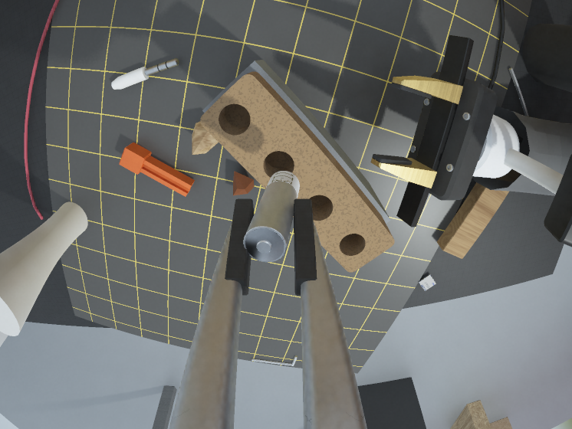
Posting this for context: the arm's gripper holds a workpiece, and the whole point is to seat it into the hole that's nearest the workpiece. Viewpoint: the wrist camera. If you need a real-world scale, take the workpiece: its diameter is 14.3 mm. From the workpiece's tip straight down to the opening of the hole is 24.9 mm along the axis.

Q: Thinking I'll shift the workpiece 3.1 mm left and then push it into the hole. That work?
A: No. Swing the workpiece's rear end 7 degrees right, pivoting on its tip. Then make that move, and guide it straight in.
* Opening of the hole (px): (278, 165)
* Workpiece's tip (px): (284, 184)
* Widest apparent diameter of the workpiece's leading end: 31 px
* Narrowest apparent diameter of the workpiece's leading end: 28 px
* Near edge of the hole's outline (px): (279, 151)
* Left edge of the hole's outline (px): (263, 165)
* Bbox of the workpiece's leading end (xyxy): [269, 170, 299, 198]
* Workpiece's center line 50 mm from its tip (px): (264, 245)
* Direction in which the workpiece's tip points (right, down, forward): [0.13, -0.48, 0.87]
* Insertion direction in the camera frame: [0.00, -0.48, 0.87]
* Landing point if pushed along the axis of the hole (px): (284, 166)
